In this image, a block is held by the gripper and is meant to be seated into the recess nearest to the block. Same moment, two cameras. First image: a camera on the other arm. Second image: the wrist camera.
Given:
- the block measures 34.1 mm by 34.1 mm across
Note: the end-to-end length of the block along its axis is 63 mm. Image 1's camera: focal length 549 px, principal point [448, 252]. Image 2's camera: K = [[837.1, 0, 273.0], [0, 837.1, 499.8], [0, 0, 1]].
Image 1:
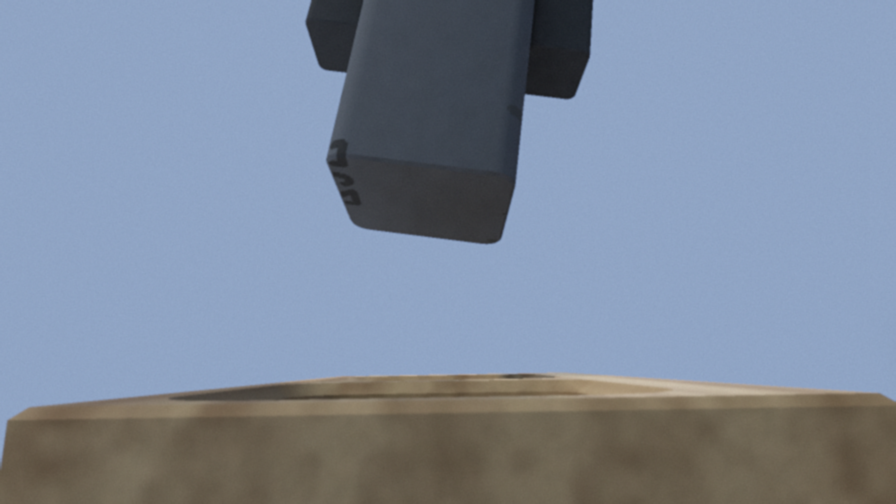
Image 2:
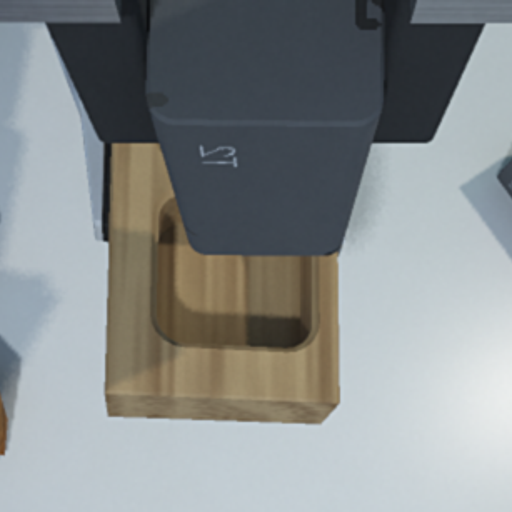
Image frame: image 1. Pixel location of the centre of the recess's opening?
[439, 377]

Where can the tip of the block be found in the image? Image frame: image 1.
[422, 206]

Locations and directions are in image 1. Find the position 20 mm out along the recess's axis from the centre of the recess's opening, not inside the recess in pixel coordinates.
[437, 277]

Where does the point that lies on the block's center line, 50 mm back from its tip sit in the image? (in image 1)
[454, 10]

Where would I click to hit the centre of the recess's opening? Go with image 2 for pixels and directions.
[236, 268]

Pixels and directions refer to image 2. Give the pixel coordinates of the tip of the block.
[266, 178]

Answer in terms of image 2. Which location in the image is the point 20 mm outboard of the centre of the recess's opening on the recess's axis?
[246, 232]

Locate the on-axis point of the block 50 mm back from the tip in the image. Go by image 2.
[265, 55]

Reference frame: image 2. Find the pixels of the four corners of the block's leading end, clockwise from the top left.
[191, 102], [341, 104], [341, 254], [190, 253]

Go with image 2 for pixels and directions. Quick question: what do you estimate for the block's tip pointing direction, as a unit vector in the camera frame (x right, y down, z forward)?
[-0.01, 0.01, 1.00]

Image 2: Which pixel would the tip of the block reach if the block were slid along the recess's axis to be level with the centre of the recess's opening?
[246, 246]

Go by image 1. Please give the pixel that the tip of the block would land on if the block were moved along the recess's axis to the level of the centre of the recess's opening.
[423, 378]

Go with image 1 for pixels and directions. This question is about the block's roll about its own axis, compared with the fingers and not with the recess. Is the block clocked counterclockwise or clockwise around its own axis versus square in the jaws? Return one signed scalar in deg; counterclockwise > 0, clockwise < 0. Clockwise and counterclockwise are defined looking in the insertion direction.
-1

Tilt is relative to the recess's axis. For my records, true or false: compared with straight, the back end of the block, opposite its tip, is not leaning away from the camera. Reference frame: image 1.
False

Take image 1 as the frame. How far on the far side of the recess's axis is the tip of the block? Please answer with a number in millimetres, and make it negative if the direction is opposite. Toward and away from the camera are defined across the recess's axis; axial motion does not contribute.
-6

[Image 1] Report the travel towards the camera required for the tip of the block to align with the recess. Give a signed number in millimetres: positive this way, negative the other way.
-6

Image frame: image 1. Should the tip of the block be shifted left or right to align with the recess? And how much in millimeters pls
Right, 3 mm

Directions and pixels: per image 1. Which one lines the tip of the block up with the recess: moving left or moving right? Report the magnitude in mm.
Right, 3 mm

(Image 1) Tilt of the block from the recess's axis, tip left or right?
Left

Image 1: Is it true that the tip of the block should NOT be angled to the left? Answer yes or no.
yes

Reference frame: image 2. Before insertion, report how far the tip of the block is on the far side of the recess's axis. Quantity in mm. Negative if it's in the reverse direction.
7

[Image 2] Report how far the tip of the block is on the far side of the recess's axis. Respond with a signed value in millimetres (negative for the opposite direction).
7
